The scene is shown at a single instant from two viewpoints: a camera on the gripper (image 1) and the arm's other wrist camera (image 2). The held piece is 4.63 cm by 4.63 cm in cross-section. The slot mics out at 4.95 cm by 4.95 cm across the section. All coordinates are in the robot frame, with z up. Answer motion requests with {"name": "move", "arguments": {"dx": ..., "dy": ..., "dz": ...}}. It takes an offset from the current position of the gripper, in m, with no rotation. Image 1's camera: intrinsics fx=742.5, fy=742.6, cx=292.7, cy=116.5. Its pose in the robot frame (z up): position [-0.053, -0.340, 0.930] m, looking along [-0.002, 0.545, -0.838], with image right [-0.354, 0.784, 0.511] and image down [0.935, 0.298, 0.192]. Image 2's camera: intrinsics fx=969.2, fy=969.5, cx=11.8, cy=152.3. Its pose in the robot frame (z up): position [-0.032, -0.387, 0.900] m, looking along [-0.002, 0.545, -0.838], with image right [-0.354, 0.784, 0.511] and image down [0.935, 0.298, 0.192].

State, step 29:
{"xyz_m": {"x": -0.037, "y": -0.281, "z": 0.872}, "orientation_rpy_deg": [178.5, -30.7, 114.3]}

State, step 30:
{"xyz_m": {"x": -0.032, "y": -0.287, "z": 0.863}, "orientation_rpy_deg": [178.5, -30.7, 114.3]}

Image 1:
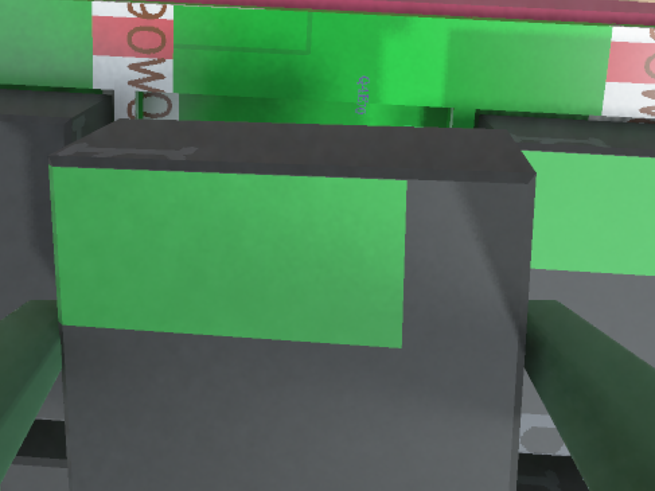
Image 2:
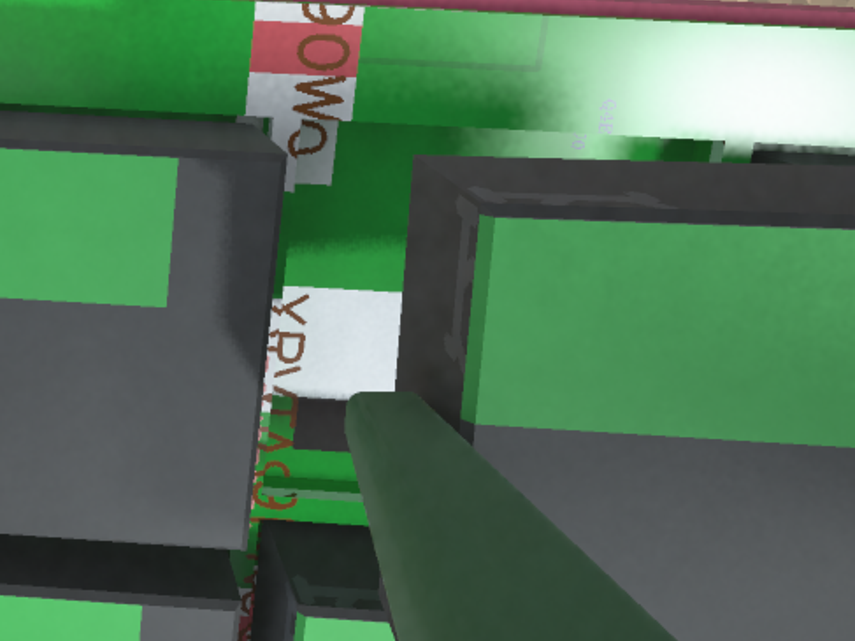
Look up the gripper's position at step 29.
{"x": -0.037, "y": -0.281, "z": 0.872}
